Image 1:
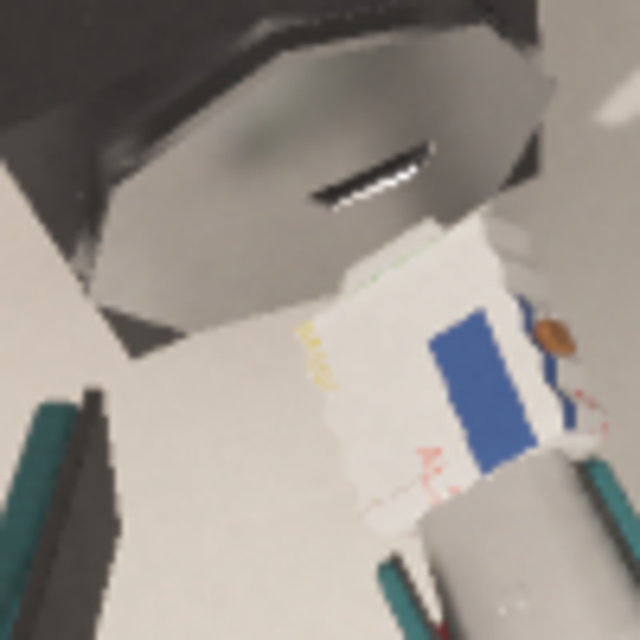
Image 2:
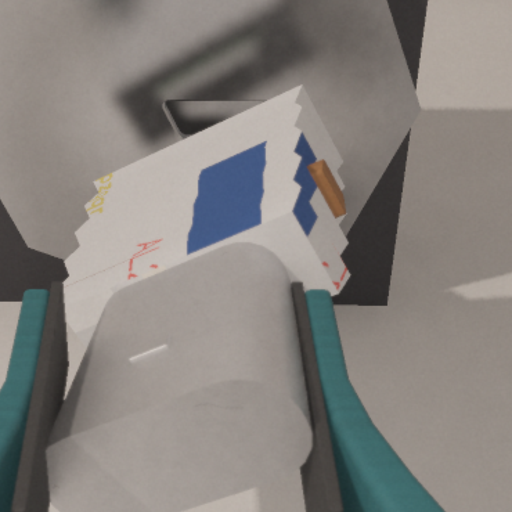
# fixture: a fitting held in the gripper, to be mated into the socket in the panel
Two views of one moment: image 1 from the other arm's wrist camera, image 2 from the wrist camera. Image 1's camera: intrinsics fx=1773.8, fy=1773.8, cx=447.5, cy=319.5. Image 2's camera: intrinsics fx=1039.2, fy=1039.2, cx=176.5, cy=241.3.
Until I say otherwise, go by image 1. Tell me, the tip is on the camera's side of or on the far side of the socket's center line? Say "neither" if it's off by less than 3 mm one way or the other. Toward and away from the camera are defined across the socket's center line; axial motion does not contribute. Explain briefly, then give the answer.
Image 1: tip at (395, 249), socket at (372, 178)
Image 2: tip at (218, 154), socket at (228, 121)
Let g be the gap along the axis, d the offset away from image 1's camera, and s the offset to the right in image 1
s ≈ -1.8 mm
In image 1 it looks 11.1 mm out along the axis: 0.9 g + 0.43 d = 11.1
In image 2 it looks 5.2 mm out along the axis: 0.44 g + 0.9 d - 0.03 s = 5.2
Solving: g = 12.5 mm, d = -0.4 mm
Final answer: neither
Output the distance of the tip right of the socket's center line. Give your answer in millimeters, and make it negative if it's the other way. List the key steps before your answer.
Tip at (395, 249), socket at (372, 178)
Gap along the axis ≈ 12.5 mm
Pushed straight in, it lands at (362, 183)
Its miss has a component of 11.4 px left
Scale that way ≈ 6.41 px/mm
Offset = 11.4 / 6.41 = 1.8 mm
Final answer: -1.8
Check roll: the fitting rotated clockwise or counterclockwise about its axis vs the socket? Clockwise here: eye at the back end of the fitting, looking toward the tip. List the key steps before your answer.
Across its tip, its midline runs from (354, 275) to (438, 221)
Matched to the socket, that would run from (344, 267) to (446, 230)
So it's rolled about 30° counterclockwise
Final answer: Counterclockwise
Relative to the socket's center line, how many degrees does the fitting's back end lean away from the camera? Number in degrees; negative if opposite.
-1
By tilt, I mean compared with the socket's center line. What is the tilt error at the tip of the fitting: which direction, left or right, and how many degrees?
Right, 5°
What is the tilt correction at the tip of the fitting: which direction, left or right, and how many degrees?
Left, 5°
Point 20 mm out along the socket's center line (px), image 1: (427, 284)
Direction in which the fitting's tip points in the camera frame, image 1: [-0.35, -0.86, 0.36]
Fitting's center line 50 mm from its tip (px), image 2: (188, 345)
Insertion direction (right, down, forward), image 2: [0.02, -0.54, 0.84]
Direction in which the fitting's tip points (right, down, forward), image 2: [0.11, -0.53, 0.84]
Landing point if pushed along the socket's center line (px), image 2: (217, 120)
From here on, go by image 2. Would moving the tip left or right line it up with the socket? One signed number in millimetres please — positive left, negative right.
-1.8
